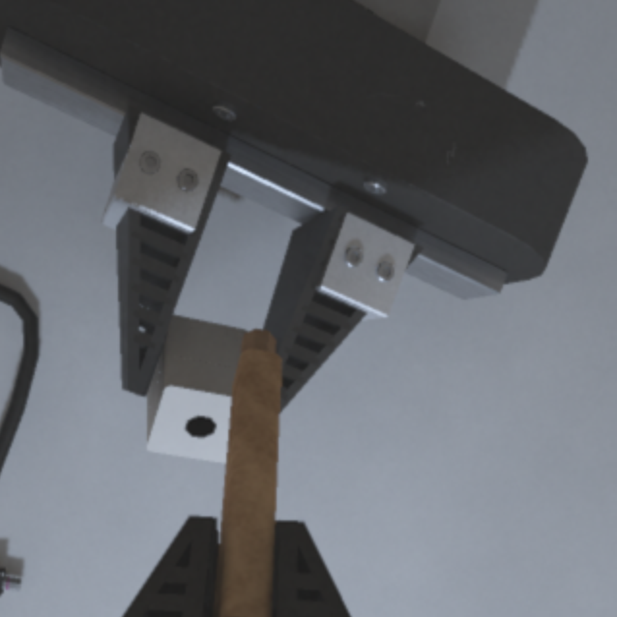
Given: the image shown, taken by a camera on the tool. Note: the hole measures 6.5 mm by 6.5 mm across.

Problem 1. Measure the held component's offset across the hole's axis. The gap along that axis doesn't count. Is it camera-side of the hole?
Yes.

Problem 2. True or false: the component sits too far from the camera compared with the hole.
False

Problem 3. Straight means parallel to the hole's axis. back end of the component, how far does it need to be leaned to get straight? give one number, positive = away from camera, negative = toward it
-2°

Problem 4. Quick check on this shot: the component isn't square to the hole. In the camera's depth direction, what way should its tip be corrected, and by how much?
Away from the camera, 2°

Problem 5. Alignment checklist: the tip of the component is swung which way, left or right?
right

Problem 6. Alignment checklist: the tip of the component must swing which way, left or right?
left

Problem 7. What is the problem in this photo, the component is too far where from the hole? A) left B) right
B
